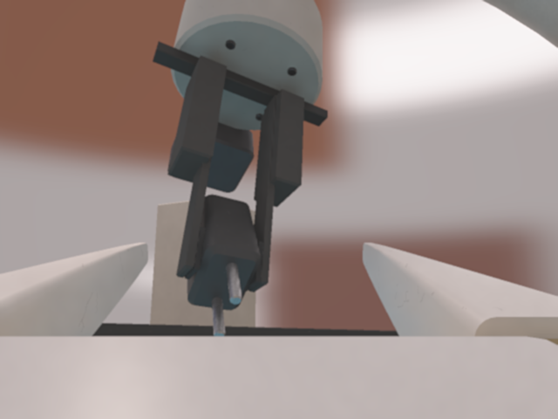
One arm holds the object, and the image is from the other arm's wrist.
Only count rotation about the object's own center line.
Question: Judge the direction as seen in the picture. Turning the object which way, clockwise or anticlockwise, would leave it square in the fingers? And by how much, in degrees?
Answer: 3° clockwise
